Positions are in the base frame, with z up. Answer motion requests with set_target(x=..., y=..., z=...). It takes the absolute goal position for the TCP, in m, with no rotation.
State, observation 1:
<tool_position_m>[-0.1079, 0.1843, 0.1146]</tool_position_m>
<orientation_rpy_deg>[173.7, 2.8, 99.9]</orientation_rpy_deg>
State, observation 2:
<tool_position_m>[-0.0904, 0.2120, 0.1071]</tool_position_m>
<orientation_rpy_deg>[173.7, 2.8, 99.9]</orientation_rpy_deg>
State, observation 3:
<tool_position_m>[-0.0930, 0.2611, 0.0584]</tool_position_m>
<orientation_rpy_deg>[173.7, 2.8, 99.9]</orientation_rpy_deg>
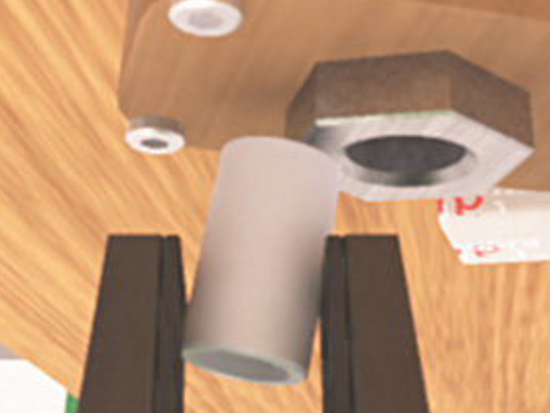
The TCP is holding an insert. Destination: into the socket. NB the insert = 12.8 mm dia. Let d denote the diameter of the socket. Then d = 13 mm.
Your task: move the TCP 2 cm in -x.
set_target(x=-0.1130, y=0.2611, z=0.0584)
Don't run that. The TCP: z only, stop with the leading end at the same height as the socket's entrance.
set_target(x=-0.0930, y=0.2611, z=0.0573)
